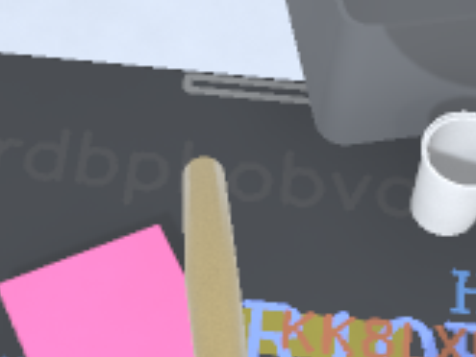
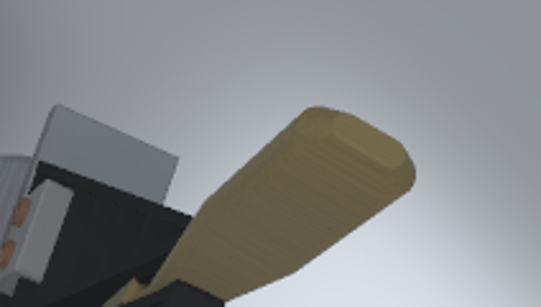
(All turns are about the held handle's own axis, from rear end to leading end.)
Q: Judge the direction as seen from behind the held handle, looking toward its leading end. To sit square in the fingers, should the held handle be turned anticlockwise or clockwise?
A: clockwise
